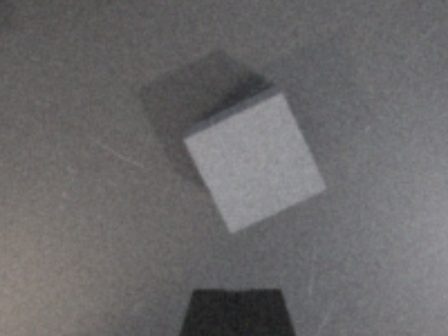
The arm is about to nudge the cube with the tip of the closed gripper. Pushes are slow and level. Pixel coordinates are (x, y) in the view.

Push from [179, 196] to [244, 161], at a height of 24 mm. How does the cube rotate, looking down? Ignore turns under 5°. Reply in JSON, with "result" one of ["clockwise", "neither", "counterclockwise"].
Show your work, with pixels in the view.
In the view, it goes mostly right.
The center of mass is at [254, 155].
The push's line passes through the center of mass.
Pushing right, through the center of mass, slides it with almost no turn.
Answer: {"result": "neither"}
